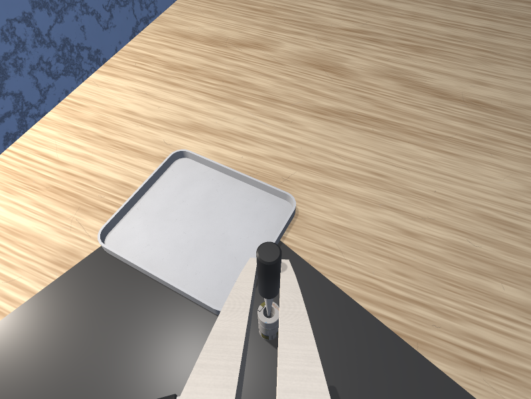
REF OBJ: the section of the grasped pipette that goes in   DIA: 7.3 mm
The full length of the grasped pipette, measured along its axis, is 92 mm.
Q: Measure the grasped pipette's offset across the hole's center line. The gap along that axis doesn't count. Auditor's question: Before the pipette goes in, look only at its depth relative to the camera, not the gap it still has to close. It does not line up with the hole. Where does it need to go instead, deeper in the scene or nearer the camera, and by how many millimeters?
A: Deeper in the scene, 16.6 mm
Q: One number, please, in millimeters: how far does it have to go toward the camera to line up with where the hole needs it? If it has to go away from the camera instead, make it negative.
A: -16.6 mm
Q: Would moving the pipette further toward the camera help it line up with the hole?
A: No
